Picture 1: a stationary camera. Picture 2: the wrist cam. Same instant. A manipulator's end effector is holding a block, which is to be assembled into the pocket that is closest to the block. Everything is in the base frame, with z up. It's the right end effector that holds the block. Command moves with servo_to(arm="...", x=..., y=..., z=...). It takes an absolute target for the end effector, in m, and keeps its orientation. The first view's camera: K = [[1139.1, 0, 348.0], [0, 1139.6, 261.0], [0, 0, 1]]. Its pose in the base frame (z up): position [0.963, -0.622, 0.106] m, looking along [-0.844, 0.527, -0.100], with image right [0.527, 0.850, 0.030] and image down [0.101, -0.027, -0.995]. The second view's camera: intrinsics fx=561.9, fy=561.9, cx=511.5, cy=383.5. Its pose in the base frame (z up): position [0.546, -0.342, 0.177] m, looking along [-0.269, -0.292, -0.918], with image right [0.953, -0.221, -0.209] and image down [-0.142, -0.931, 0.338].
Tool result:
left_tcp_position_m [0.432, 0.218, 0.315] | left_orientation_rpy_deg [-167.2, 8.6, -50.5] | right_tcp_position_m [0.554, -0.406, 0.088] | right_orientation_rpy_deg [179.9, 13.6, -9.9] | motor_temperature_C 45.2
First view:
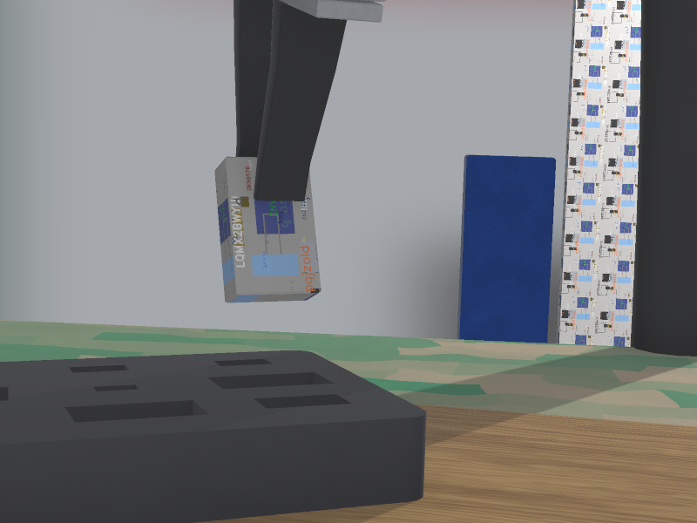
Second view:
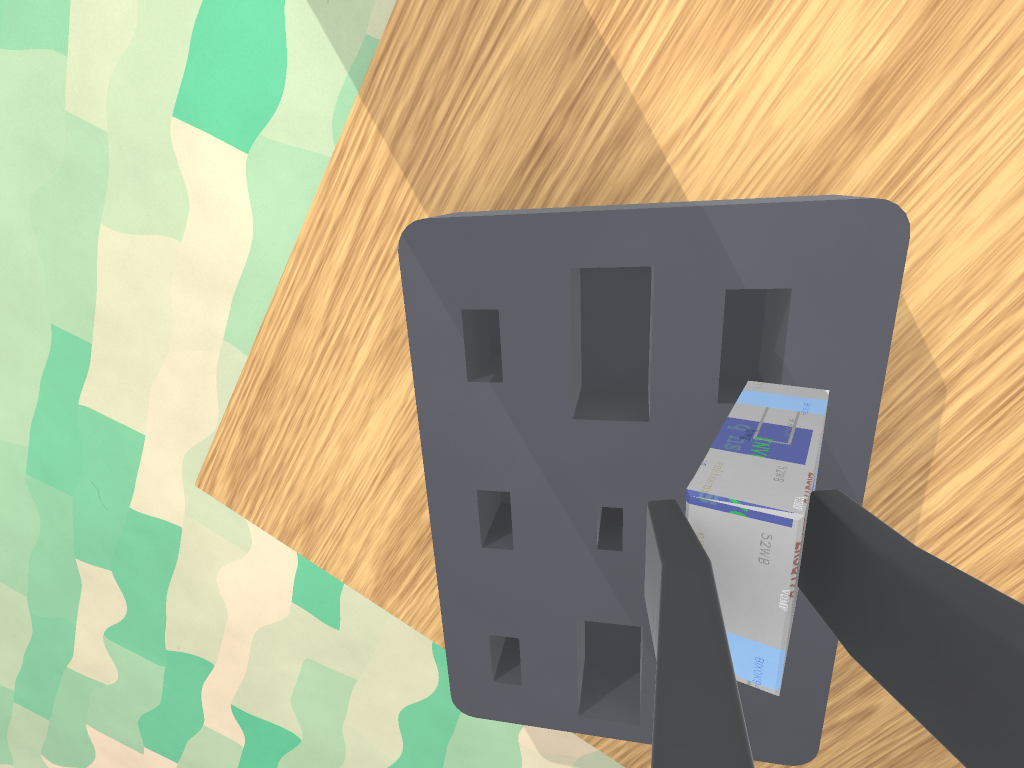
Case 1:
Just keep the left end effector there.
servo_to(arm="left", x=0.432, y=0.218, z=0.315)
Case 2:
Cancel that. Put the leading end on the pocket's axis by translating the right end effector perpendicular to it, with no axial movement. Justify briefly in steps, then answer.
Now at [0.554, -0.406, 0.088]
Move by [0.002, 0.013, 0.000]
x: 0.554 + 0.002 = 0.556
y: -0.406 + 0.013 = -0.393
z: 0.088 + 0.000 = 0.088
So: servo_to(arm="right", x=0.556, y=-0.393, z=0.088)
